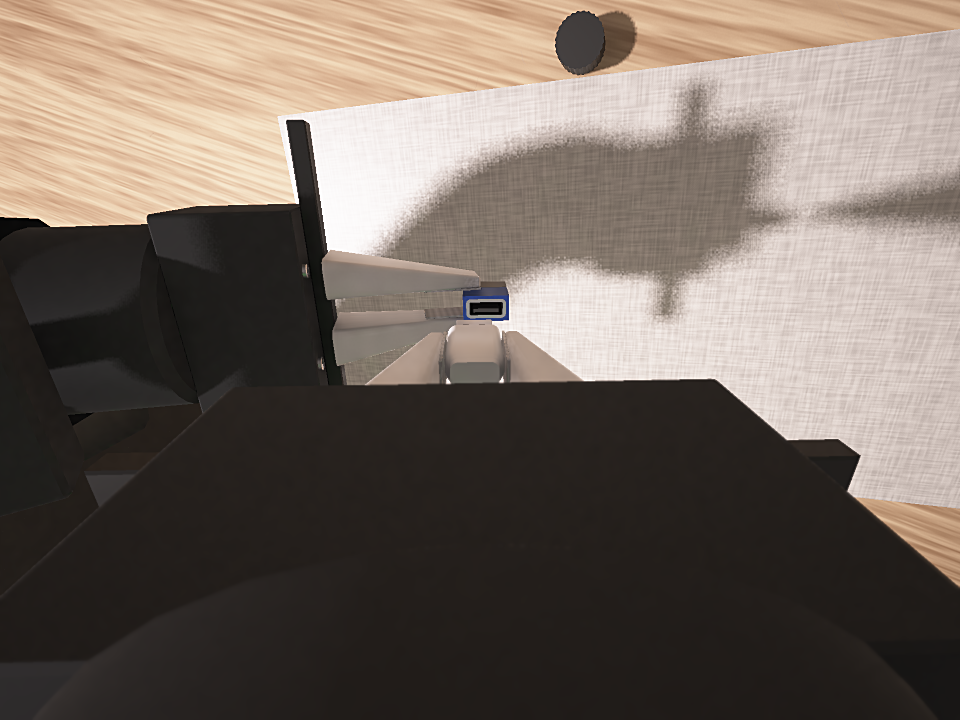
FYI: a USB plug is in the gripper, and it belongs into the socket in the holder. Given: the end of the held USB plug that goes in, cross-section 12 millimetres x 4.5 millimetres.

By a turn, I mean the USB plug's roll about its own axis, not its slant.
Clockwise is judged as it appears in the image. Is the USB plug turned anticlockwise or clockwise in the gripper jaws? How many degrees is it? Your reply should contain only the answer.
0°
